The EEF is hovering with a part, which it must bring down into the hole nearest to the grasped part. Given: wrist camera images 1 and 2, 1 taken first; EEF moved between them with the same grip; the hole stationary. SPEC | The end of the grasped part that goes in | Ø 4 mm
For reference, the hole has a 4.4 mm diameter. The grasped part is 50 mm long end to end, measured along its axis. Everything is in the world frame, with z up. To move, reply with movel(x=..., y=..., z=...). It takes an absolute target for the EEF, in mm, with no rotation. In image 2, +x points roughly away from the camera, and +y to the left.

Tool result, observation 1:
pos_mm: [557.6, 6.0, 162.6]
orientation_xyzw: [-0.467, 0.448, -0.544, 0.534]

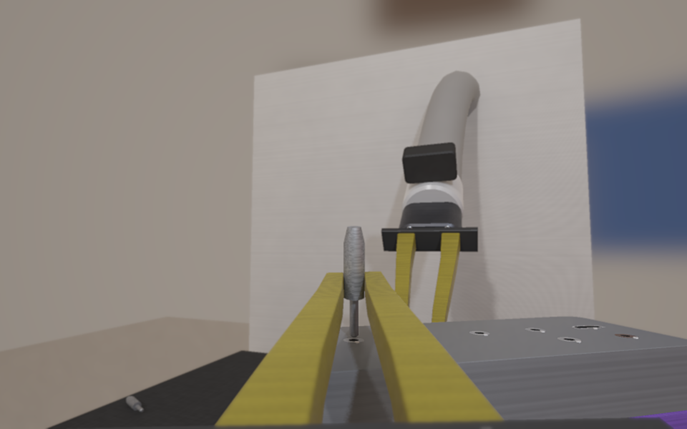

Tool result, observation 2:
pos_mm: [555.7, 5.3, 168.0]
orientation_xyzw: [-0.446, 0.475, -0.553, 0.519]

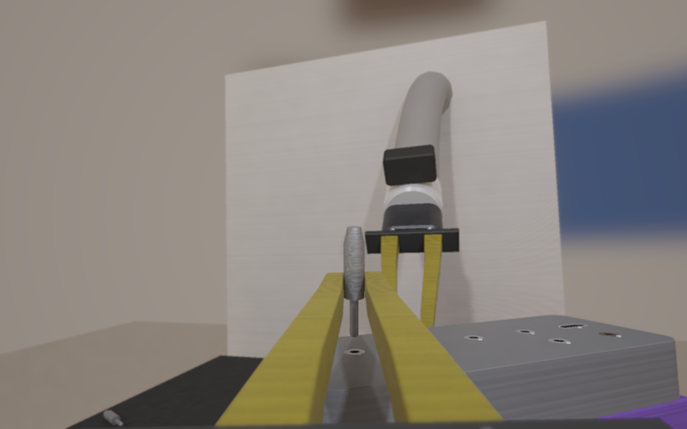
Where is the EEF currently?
[555.7, 5.3, 168.0]
